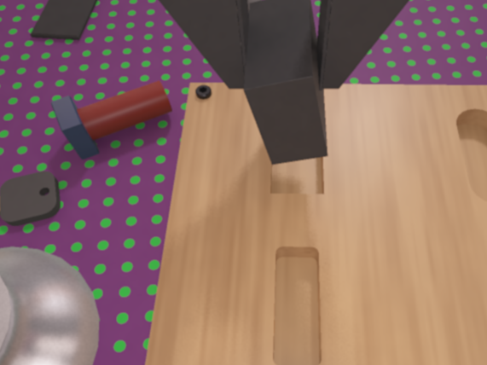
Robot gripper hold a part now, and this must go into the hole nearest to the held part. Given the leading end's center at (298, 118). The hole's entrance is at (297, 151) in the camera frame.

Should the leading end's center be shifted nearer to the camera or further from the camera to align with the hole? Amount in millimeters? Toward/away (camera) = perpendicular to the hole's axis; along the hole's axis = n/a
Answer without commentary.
nearer, 0.2 mm
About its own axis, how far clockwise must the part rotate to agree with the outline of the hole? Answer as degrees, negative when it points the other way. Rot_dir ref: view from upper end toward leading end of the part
1
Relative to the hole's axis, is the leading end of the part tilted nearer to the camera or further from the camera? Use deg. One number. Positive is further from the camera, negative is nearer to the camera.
-1
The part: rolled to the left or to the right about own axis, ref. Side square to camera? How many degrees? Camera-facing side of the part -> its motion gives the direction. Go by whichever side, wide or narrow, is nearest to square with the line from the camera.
left, 9°
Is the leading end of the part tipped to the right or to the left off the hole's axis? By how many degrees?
right, 13°
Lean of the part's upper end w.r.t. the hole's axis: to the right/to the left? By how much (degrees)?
left, 13°
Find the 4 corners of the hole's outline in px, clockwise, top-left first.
(273, 113), (321, 113), (324, 194), (270, 193)
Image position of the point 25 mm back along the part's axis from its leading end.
(278, 37)
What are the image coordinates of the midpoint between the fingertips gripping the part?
(284, 67)
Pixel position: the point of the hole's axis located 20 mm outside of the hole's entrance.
(299, 102)
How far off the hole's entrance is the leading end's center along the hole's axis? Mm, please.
13.9 mm
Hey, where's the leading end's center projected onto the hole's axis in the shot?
(298, 118)
